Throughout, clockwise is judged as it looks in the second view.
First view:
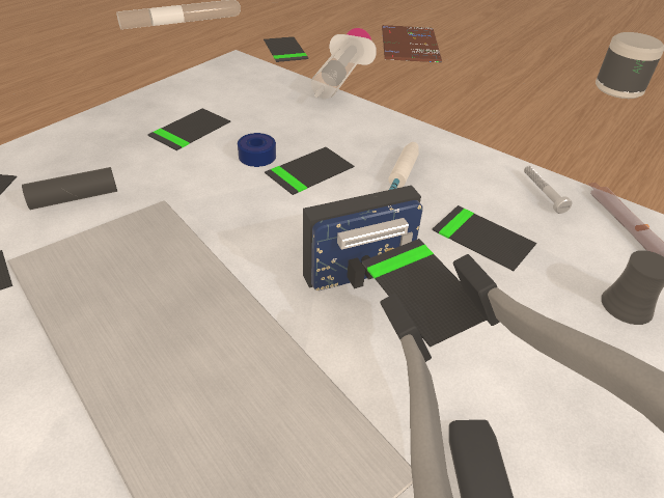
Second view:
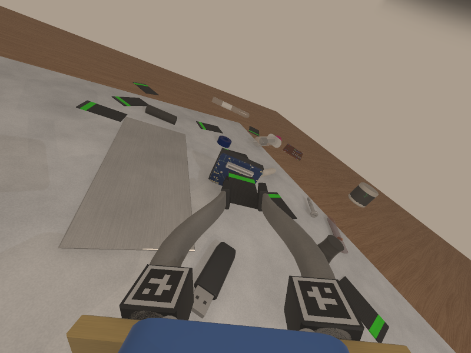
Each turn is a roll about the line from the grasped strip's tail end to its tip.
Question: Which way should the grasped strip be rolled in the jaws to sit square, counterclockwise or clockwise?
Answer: Counterclockwise
